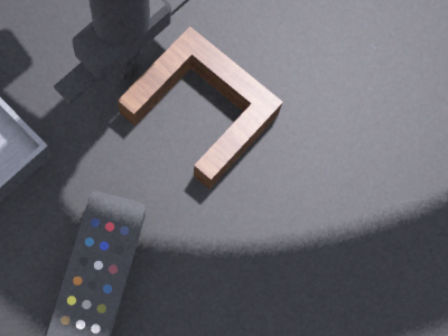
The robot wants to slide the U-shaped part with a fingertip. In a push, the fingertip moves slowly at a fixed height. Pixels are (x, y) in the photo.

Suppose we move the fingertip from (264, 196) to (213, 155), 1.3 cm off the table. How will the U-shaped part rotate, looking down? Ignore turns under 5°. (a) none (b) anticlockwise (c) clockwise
c
